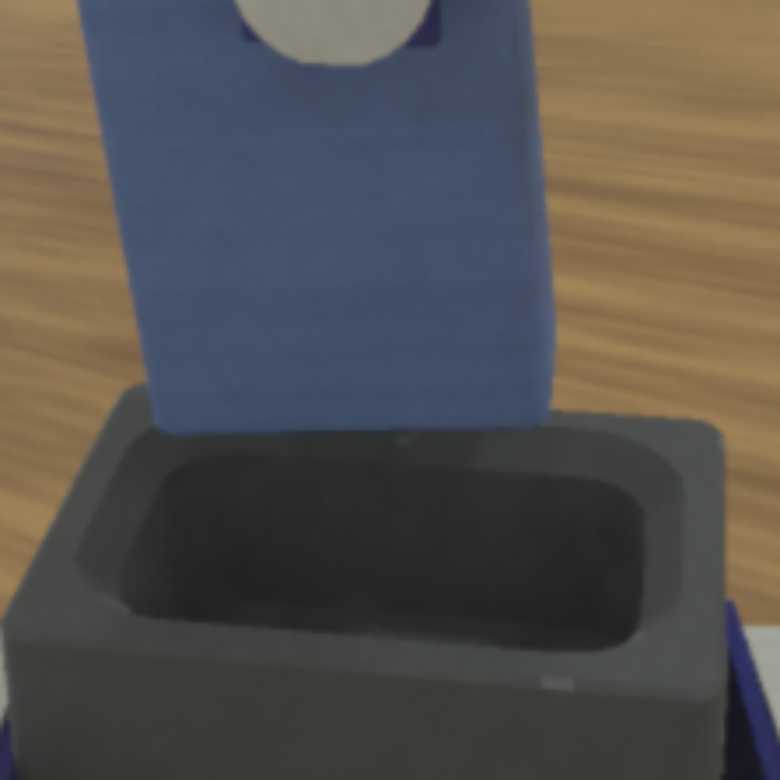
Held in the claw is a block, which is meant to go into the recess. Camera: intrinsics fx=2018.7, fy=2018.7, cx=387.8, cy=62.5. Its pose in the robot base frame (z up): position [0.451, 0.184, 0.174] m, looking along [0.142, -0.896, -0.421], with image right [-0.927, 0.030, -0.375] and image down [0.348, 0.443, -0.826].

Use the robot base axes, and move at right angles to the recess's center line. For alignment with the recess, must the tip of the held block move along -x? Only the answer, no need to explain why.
Yes
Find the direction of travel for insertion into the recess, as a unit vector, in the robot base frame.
[0.36, 0.08, -0.93]
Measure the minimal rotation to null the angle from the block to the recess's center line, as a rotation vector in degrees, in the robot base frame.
[3, -5, 1]
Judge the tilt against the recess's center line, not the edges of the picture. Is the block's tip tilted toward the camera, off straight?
No.
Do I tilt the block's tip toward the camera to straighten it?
Yes.
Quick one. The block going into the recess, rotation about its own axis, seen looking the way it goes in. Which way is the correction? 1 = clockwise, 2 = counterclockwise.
1
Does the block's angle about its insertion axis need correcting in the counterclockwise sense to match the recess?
No.
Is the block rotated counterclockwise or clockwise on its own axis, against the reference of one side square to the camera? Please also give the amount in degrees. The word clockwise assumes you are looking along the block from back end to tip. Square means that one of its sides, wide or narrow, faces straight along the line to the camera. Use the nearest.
11.6° clockwise
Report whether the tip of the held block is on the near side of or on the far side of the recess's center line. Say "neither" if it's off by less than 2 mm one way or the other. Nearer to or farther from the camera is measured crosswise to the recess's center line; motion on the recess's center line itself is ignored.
Far side
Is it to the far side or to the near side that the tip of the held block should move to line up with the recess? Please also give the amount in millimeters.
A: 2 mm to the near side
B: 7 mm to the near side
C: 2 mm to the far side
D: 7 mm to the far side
B
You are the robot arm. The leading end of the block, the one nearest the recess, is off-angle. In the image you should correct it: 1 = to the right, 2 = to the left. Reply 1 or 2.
2
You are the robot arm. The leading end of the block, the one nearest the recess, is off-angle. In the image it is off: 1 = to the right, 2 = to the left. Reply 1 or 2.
1
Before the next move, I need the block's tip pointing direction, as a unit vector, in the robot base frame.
[0.28, 0.02, -0.96]
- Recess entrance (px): (386, 517)
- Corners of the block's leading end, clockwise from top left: (203, 348), (542, 340), (534, 430), (172, 436)
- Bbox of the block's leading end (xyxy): [172, 340, 542, 436]
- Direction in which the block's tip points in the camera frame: [0.10, 0.90, 0.43]
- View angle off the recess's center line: 55.5°
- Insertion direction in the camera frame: [0.02, 0.93, 0.37]
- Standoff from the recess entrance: 4 mm
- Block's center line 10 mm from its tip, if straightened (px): (357, 230)
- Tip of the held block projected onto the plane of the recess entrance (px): (362, 446)
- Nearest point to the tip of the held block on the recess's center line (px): (385, 456)
